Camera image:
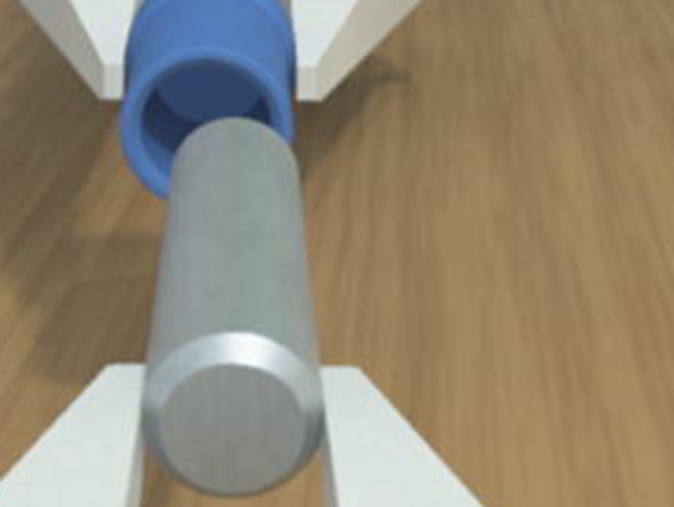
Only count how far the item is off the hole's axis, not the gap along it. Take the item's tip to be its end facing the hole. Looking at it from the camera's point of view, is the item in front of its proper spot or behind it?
behind

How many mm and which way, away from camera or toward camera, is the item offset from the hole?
1.2 mm away from the camera.

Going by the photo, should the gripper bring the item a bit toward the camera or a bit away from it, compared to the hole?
A bit toward the camera, 1.2 mm.

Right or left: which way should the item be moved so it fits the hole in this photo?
left
